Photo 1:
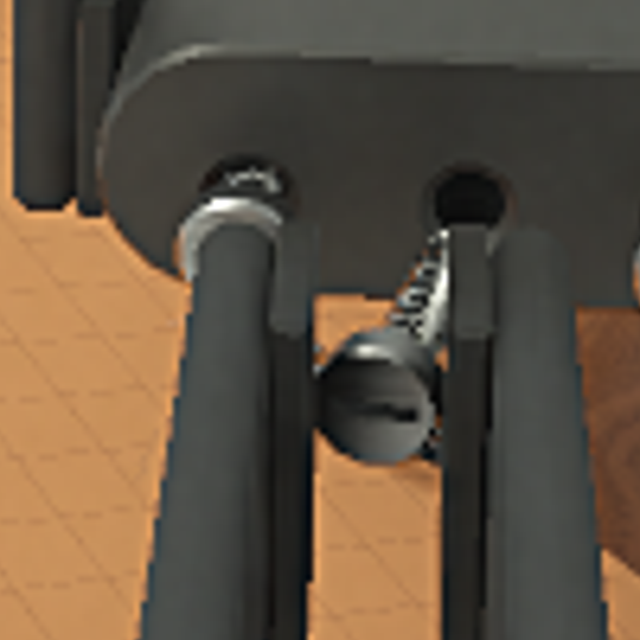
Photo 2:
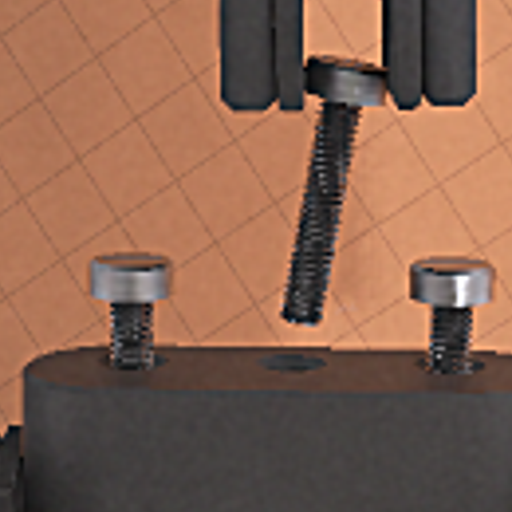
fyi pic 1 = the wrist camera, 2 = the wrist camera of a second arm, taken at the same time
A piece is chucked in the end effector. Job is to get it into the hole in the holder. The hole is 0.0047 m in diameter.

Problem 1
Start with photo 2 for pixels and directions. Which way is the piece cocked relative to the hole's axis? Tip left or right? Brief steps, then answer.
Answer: Tip at (300, 320)
20 mm back along its center line: (341, 101)
If it were straight, that would be at (303, 97)
The difference has a component of 38.4 px right
At about 11.44 px/mm, that's 38.4 / 11.44 = 3.4 mm
Its back end leans asin(3.4 / 20) = 10° that way, so its tip points left
=> left

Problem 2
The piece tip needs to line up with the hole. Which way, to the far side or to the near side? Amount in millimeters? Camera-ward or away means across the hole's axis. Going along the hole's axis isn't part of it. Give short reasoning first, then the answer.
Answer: Photo 2: tip at (300, 320), hole at (290, 363)
Photo 1: tip at (453, 257), hole at (469, 210)
Let g be the gap along the axis, d the offset away from photo 2's camera, and s the offset to the right in photo 2
s ≈ 0.8 mm
In photo 2 it looks 3.8 mm out along the axis: 0.97 g + 0.23 d = 3.8
In photo 1 it looks 3.1 mm out along the axis: 0.39 g + 0.92 d + 0.02 s = 3.1
Solving: g = 3.5 mm, d = 1.9 mm
=> near side, 1.9 mm

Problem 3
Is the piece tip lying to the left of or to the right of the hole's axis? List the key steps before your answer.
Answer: Tip at (300, 320), hole at (290, 363)
Gap along the axis ≈ 3.5 mm
Pushed straight in, it lands at (299, 358)
Its miss has a component of 9.0 px right
Scale that way ≈ 11.16 px/mm
Offset = 9.0 / 11.16 = 0.8 mm
=> right

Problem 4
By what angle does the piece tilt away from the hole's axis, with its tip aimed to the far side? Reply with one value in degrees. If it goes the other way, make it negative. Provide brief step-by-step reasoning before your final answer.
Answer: If it were straight, the piece would be seen about 78° from end-on
It's seen about 77° from end-on
Its back end leans 78 - 77 = 1° to the near side, so its tip points to the far side
=> 1

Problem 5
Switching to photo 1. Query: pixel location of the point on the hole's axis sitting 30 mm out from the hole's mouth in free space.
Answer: (455, 417)

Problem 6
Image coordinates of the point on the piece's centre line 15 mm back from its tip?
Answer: (404, 351)

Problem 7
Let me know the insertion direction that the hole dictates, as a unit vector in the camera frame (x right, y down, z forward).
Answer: [0.05, -0.35, 0.94]

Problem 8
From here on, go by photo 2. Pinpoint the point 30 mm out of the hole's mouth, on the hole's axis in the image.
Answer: (295, 23)

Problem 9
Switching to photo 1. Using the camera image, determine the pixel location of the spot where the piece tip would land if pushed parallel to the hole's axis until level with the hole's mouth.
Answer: (455, 236)
